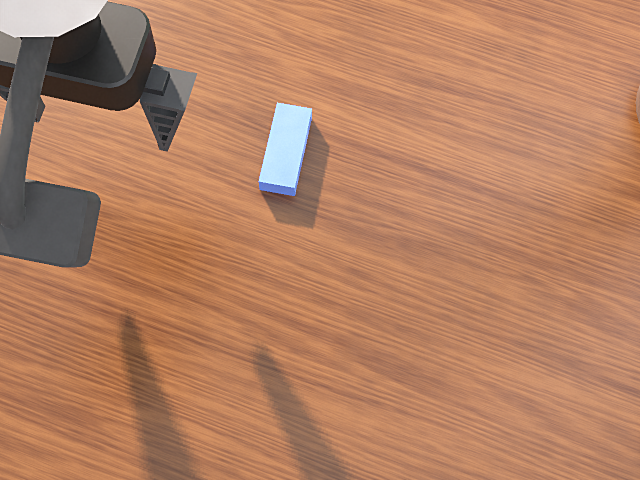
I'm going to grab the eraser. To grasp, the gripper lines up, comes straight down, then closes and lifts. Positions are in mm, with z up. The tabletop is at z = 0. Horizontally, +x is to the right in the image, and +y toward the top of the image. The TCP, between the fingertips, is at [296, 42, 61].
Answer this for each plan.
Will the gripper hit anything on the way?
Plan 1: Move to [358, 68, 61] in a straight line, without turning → No.
